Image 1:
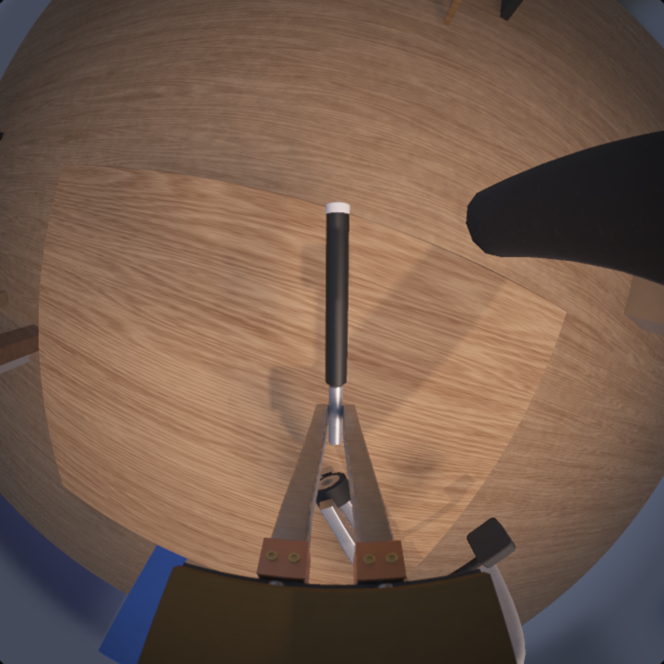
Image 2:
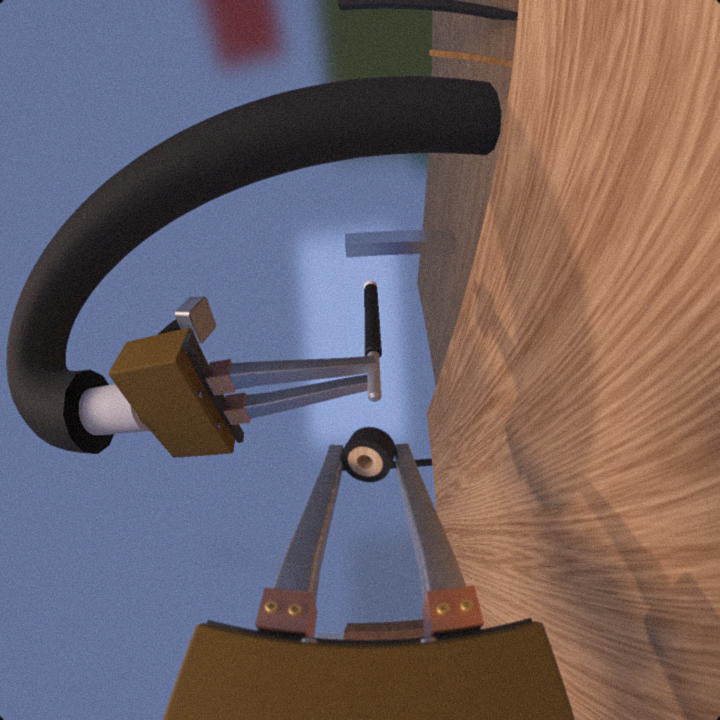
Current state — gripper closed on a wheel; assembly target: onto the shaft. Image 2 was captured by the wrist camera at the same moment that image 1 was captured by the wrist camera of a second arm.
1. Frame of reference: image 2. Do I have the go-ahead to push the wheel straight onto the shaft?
Not yet. Tilt the wheel's tail end 15 degrees right and 26 degrees away from the camera, pivoting on its leading end. Move the wheel 2.1 mm right and 5.4 mm toward the camera. Then guide it straight on.
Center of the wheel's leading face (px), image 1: [326, 482]
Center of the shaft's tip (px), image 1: [335, 443]
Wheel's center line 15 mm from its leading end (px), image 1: [335, 498]
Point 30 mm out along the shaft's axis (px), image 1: [334, 476]
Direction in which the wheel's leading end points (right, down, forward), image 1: [-0.42, -0.90, 0.08]
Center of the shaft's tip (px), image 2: [374, 399]
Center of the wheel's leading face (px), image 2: [372, 447]
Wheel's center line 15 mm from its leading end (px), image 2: [365, 460]
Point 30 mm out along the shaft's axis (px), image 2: [375, 437]
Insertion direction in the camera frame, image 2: [0.01, -0.67, 0.75]
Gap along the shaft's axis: 33.6 mm
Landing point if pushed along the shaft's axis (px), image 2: [371, 404]
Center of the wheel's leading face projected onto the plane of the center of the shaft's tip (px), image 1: [327, 445]
